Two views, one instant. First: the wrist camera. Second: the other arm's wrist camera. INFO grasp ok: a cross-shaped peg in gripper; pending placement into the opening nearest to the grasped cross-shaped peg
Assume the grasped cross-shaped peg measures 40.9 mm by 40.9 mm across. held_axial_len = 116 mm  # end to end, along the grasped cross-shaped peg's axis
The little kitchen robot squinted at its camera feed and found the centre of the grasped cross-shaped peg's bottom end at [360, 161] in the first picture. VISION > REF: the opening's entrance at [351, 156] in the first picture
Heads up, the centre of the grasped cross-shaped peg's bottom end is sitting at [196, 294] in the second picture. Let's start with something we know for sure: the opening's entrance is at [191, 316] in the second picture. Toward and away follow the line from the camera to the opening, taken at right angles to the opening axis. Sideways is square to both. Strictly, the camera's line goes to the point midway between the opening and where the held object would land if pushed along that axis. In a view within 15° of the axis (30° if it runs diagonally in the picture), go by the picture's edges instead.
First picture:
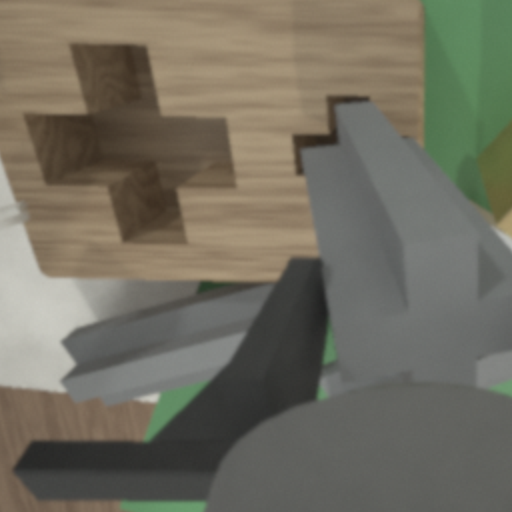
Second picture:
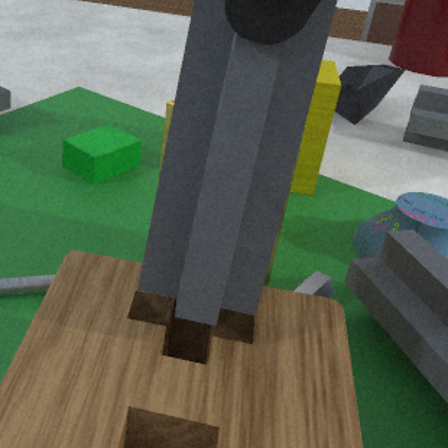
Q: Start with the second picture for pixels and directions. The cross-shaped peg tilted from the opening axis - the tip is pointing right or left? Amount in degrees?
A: left, 3°
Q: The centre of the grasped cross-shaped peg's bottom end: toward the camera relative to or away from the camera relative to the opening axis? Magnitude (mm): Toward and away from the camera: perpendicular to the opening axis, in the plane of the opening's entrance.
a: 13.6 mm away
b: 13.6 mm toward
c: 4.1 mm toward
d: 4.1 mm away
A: d
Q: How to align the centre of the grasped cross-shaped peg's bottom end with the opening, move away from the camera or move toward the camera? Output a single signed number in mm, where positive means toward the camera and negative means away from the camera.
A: 4.1
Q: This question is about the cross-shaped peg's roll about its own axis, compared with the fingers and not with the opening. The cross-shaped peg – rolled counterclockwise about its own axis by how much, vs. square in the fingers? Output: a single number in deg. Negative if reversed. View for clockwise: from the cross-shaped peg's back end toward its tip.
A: 3
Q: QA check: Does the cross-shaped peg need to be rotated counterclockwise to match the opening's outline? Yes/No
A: No
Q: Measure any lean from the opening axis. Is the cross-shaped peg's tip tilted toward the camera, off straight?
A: Yes.
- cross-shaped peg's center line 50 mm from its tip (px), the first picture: [384, 210]
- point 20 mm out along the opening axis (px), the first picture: [343, 169]
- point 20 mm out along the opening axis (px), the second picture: [198, 270]
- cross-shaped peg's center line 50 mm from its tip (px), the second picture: [226, 158]
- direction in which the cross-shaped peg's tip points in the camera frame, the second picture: [-0.16, 0.95, 0.28]
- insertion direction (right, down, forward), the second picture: [-0.05, 0.86, 0.50]
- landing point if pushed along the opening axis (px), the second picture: [193, 308]
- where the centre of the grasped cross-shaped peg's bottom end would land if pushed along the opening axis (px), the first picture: [362, 157]
